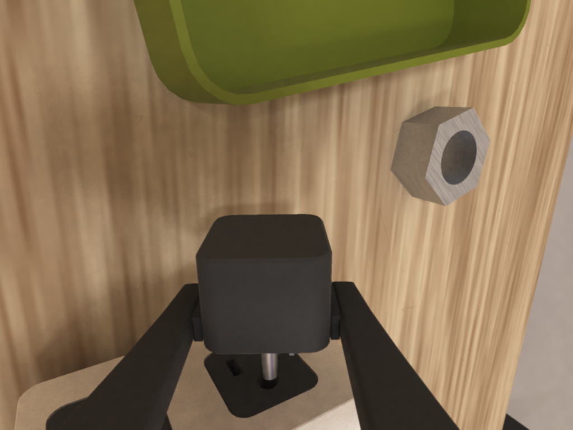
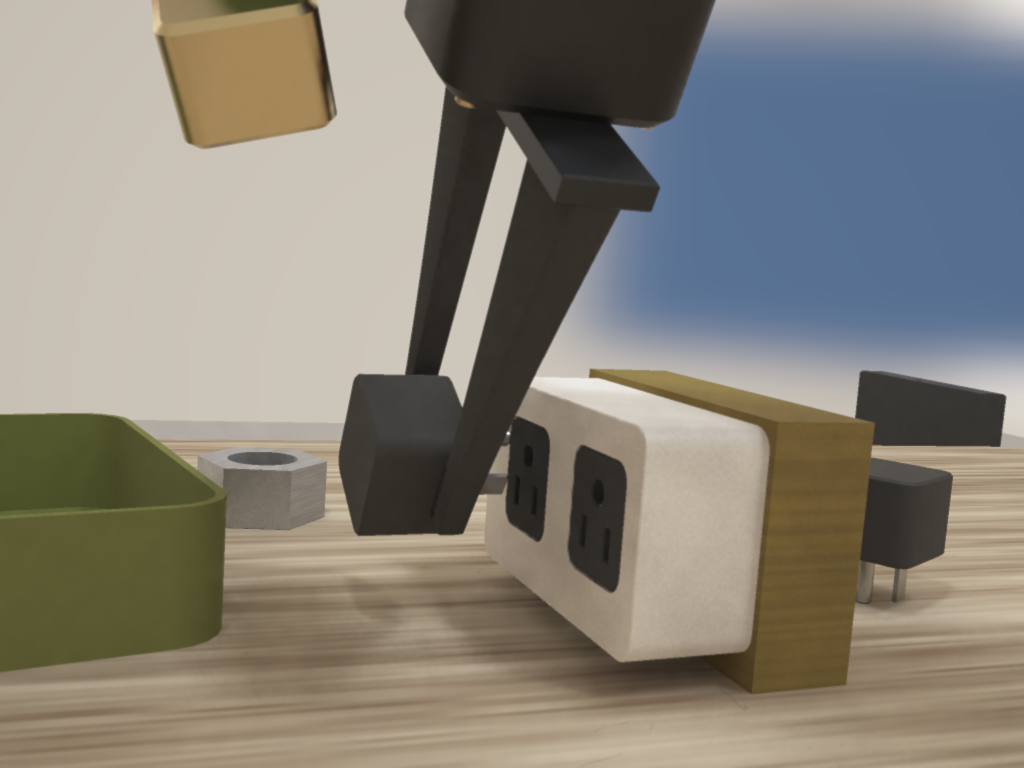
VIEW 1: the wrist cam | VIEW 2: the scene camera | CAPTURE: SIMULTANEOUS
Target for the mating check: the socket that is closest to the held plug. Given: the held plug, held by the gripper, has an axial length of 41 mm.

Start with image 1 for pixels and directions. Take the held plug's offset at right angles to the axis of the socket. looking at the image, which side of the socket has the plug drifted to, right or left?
right

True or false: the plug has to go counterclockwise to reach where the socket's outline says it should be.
True.

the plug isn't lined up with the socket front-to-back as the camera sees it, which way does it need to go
back, away from the camera

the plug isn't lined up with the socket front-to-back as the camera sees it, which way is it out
forward, toward the camera

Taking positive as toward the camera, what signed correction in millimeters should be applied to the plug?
-5.3 mm
